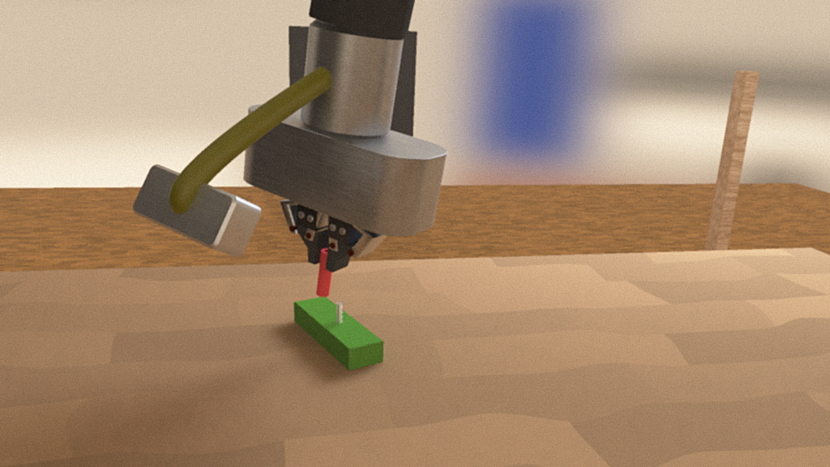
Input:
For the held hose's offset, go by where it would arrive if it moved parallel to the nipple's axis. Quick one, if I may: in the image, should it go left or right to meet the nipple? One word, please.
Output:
right
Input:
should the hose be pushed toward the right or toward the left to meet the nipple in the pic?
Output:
toward the right
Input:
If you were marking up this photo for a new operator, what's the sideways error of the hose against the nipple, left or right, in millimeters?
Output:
Left, 12.0 mm
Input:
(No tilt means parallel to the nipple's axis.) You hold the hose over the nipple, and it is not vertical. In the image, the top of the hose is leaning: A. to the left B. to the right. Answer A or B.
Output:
B
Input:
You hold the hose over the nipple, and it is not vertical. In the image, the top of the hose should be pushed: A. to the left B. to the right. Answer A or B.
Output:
A
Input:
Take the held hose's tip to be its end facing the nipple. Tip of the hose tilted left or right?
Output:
Left
